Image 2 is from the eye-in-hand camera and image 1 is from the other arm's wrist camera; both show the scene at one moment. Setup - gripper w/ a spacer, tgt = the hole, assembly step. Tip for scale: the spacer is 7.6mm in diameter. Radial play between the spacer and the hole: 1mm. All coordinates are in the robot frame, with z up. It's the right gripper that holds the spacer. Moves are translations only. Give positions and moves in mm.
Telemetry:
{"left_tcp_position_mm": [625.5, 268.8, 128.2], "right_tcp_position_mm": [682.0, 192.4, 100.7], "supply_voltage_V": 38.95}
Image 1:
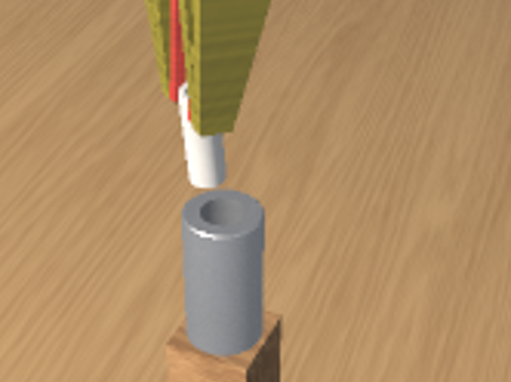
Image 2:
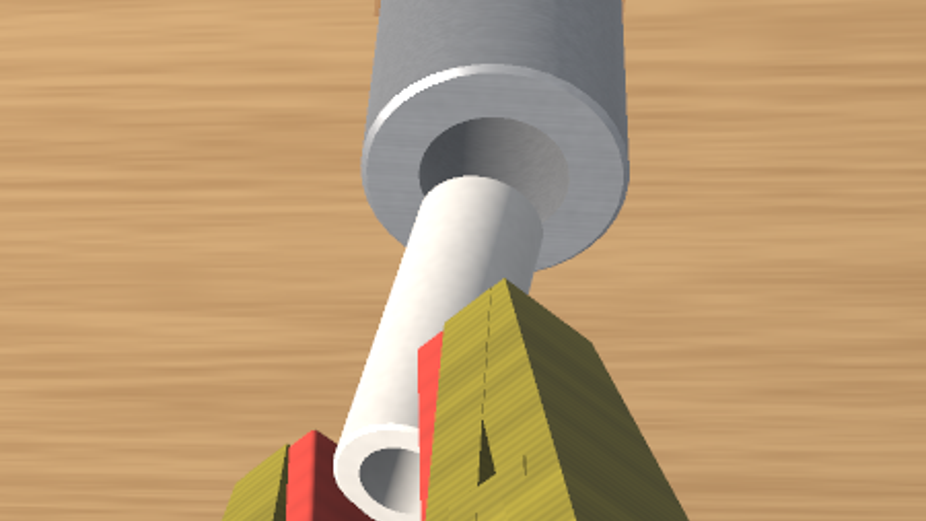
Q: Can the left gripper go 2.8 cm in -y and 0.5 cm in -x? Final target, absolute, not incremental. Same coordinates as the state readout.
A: [620.5, 240.8, 128.2]
